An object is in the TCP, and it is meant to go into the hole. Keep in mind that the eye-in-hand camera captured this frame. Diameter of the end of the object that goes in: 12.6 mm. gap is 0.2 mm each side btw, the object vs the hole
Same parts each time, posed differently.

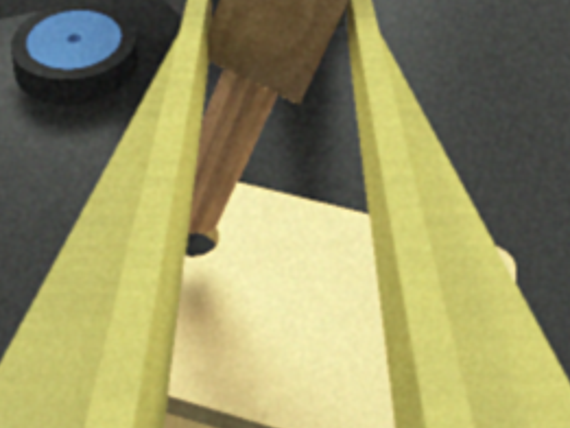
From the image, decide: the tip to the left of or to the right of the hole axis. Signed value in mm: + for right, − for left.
-0.3
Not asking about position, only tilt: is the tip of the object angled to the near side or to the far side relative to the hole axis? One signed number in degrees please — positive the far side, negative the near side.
1.1

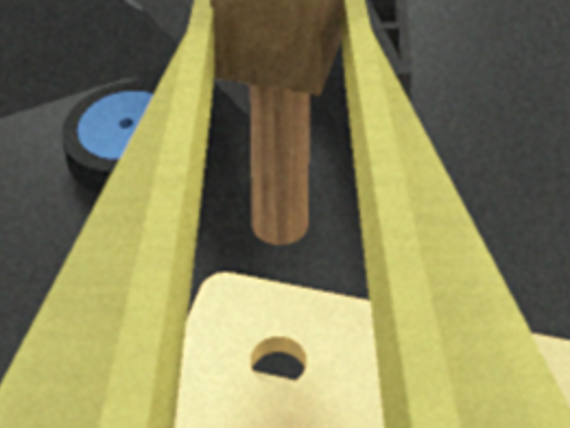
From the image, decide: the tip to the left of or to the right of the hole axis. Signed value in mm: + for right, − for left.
0.3
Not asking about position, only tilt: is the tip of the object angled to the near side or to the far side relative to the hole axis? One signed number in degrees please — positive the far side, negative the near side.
0.0

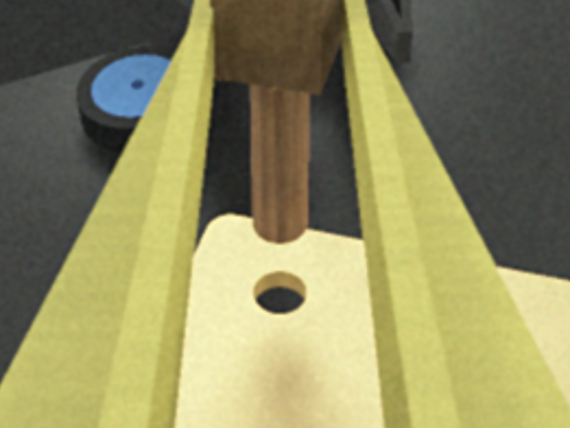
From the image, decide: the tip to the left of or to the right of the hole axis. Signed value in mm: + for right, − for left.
0.0
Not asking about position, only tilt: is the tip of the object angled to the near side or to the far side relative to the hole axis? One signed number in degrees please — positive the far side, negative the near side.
0.0

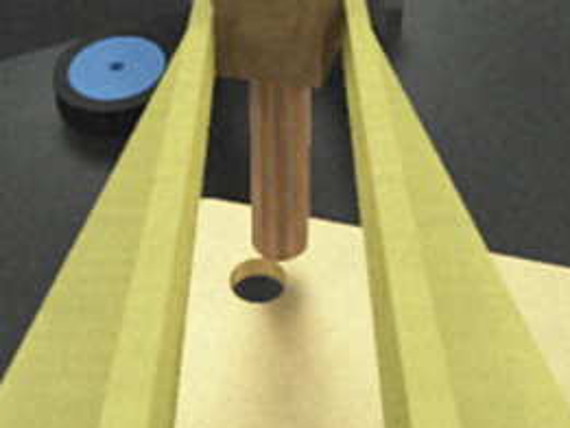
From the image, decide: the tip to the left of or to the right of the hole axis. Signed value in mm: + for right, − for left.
4.8
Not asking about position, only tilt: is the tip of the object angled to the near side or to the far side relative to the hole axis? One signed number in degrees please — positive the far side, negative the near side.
-7.2

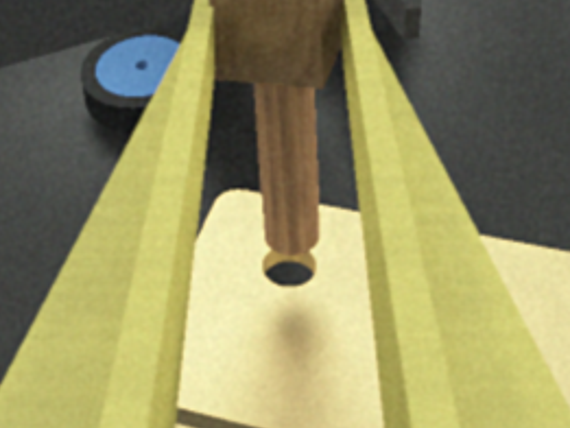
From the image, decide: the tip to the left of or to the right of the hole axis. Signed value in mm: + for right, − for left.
0.7
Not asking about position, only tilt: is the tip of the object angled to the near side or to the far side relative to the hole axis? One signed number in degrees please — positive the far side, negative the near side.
-4.6

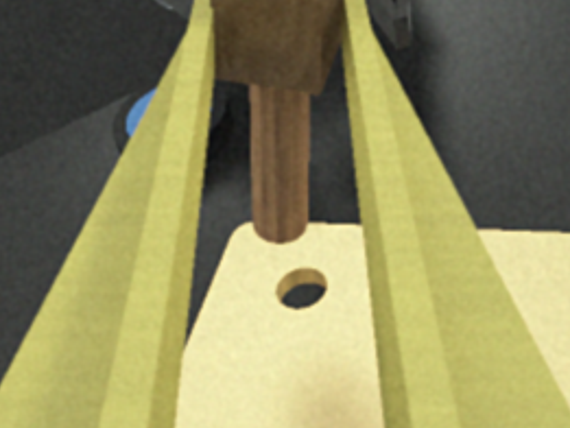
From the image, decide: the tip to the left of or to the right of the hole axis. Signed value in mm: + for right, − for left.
-1.5
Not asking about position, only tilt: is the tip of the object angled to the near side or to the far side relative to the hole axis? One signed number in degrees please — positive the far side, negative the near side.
2.9

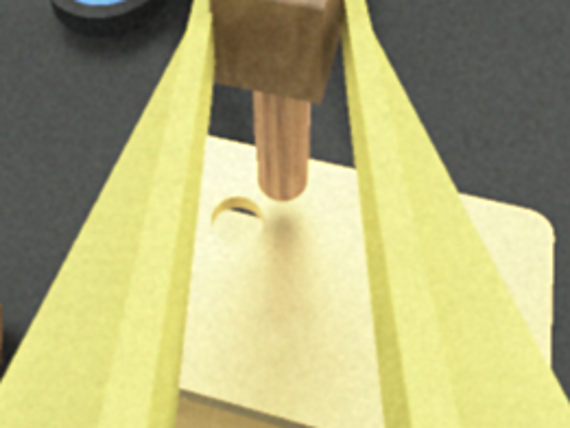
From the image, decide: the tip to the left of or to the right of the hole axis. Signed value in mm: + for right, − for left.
11.4
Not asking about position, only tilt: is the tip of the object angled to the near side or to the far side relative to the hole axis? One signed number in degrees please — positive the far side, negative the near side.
0.0

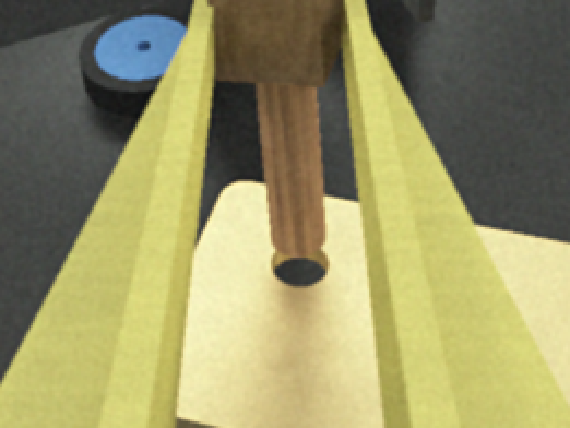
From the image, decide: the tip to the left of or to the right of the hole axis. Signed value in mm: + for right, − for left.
-0.2
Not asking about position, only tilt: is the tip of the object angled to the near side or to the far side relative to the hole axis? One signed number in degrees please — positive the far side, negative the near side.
-7.1
